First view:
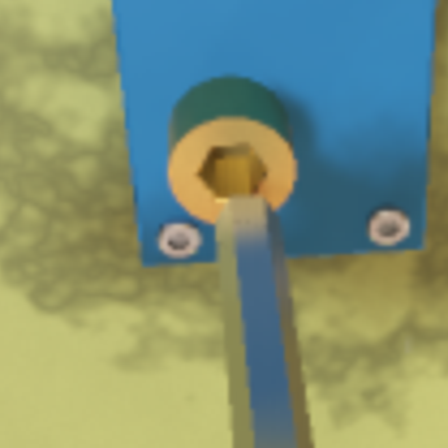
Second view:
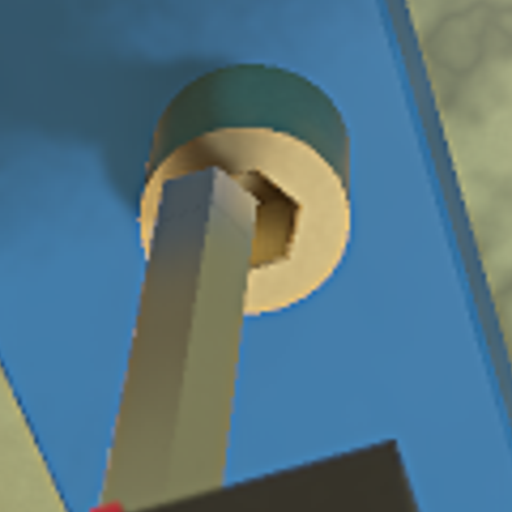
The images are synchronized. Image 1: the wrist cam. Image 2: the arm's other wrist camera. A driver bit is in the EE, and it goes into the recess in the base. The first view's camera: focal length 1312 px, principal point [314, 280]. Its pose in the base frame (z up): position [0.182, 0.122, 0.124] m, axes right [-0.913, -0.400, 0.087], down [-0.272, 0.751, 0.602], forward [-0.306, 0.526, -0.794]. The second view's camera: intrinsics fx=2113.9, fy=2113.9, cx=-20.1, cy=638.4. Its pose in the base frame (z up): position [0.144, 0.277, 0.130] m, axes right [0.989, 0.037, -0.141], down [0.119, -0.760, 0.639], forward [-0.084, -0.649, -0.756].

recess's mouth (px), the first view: [232, 173]
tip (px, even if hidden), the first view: [247, 217]
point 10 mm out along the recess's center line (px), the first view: [235, 219]
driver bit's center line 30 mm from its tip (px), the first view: [265, 381]
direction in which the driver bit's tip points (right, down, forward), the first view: [-0.11, -0.60, 0.79]
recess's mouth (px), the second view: [243, 223]
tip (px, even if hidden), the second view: [205, 211]
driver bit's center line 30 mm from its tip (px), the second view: [166, 452]
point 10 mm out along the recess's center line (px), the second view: [237, 292]
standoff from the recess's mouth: 4 mm
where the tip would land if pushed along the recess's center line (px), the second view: [208, 184]
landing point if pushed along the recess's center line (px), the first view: [245, 198]
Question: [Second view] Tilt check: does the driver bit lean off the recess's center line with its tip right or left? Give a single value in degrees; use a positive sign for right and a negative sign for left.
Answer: 1.0
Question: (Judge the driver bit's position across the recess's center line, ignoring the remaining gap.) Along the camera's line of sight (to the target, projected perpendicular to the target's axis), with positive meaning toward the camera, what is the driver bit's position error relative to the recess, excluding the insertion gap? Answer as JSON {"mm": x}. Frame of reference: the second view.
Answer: {"mm": 3}
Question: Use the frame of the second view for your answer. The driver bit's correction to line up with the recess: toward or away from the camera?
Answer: Away
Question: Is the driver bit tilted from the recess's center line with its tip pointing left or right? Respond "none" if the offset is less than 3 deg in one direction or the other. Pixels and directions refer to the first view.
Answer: none
